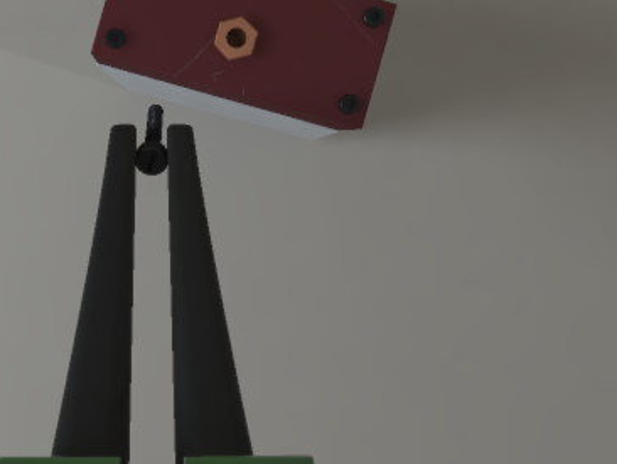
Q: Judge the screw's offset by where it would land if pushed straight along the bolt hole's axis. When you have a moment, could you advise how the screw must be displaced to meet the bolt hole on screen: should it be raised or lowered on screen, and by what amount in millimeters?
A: Raised, 20 mm
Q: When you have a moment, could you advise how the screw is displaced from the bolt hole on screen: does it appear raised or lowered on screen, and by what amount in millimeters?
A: Lowered, 20 mm
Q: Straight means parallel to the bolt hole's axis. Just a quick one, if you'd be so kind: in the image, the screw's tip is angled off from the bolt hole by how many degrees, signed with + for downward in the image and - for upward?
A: -29°
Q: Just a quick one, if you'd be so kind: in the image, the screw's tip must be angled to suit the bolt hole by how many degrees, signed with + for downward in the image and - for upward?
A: +29°
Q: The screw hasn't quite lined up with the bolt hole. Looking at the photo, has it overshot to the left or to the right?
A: It has overshot to the left.
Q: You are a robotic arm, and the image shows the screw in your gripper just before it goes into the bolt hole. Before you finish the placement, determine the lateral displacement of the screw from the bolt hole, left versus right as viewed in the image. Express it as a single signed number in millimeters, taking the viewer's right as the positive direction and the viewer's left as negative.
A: -22 mm
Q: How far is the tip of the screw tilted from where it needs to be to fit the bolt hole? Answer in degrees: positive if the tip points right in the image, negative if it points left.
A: +2°
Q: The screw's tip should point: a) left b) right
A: a
